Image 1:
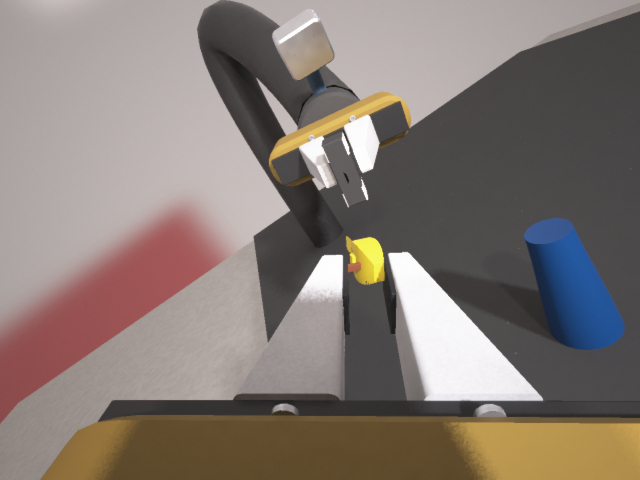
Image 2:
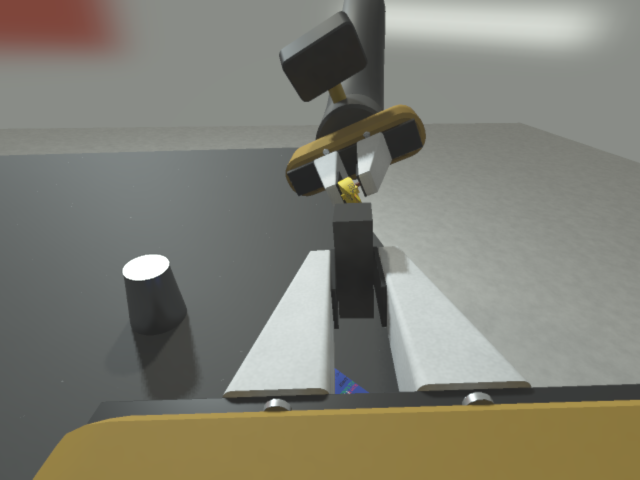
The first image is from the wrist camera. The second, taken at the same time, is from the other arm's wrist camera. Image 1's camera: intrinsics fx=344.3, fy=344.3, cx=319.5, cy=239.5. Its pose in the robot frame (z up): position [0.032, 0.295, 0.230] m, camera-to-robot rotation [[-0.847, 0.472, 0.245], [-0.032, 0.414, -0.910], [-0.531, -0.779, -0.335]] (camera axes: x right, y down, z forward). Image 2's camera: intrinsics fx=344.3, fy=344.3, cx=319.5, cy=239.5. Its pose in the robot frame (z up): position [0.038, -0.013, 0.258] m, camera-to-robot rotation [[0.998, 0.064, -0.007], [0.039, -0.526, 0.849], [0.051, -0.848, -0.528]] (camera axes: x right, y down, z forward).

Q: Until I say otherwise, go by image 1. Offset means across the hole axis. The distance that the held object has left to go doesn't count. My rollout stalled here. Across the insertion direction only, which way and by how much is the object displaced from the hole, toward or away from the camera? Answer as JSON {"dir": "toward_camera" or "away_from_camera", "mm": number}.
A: {"dir": "away_from_camera", "mm": 6}

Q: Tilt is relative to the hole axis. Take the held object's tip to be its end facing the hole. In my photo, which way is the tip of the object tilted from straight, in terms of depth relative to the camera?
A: Away from the camera

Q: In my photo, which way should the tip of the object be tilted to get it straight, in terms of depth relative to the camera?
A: Toward the camera

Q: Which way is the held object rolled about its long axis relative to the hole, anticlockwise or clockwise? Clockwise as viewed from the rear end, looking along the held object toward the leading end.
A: clockwise

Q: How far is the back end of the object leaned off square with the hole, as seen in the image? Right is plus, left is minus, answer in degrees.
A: 19°
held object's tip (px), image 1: (347, 241)
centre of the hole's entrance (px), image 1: (346, 177)
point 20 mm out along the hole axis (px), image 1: (347, 190)
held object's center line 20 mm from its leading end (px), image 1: (365, 259)
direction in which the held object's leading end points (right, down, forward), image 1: [-0.27, -0.33, 0.91]
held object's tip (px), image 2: (361, 203)
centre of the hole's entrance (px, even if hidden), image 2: (355, 255)
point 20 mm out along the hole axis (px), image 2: (355, 232)
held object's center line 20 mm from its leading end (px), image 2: (349, 192)
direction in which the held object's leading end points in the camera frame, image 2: [0.26, 0.44, -0.86]
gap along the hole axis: 65 mm
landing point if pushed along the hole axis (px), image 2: (363, 266)
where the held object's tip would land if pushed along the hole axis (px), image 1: (345, 187)
